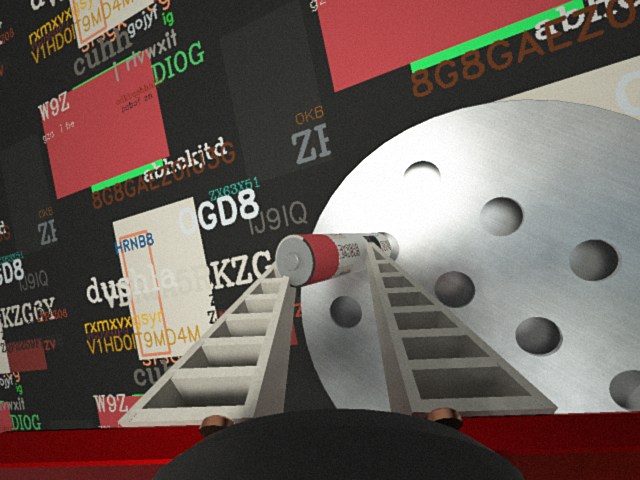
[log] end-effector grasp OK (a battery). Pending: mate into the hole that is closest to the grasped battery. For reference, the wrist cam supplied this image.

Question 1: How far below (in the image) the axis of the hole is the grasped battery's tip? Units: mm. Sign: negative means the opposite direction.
-0.9

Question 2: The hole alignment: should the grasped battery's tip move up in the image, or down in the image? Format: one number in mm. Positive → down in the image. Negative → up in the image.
0.9

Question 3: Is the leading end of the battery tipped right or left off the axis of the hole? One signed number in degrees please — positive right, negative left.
18

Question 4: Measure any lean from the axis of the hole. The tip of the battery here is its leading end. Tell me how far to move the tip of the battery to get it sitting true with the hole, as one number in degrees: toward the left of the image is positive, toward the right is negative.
18°

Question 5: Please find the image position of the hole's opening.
(381,248)

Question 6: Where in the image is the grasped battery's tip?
(375,249)

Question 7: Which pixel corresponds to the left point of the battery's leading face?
(360,248)

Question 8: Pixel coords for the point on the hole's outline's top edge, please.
(381,231)

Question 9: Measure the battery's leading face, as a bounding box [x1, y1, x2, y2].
[360, 232, 391, 265]

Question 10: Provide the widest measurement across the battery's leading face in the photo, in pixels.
34

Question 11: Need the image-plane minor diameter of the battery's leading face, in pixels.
31

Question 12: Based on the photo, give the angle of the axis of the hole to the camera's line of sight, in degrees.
7

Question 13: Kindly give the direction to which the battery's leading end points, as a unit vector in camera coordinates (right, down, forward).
[0.57, -0.04, 0.82]

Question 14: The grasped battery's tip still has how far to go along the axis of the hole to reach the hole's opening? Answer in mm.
Unclear from nearly end-on: roughly 6 to 23 mm. A side view would help.

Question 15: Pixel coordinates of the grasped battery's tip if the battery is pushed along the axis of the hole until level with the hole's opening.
(378,247)
